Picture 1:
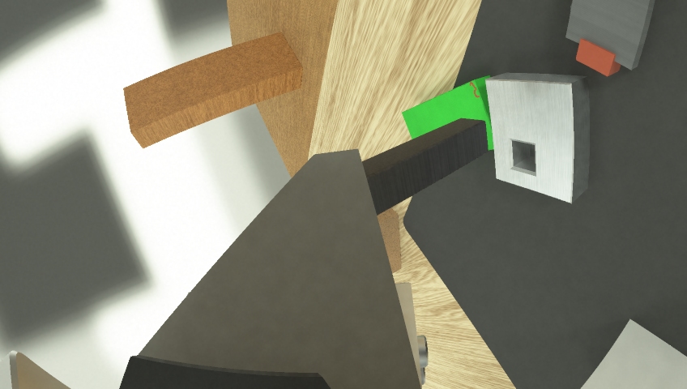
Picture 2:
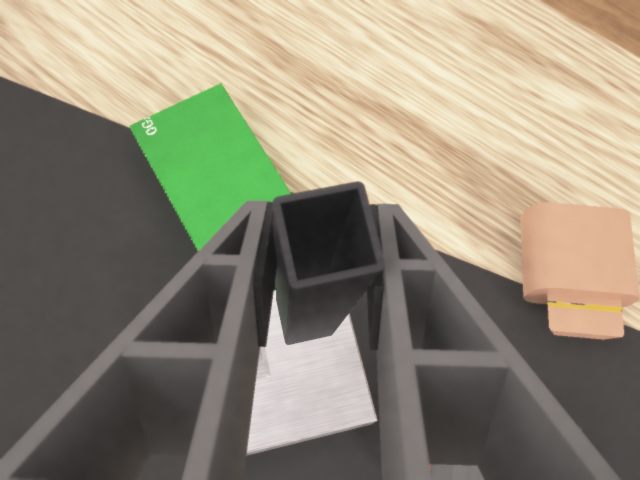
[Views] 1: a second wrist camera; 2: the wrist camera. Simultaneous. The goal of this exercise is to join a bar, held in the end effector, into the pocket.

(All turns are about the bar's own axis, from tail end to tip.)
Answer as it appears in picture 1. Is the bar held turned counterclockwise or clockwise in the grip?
Counterclockwise

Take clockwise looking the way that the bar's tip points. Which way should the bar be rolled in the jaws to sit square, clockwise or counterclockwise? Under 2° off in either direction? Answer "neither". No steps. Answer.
Clockwise

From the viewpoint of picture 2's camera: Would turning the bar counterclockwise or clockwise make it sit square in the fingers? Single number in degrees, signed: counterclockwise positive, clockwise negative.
-14
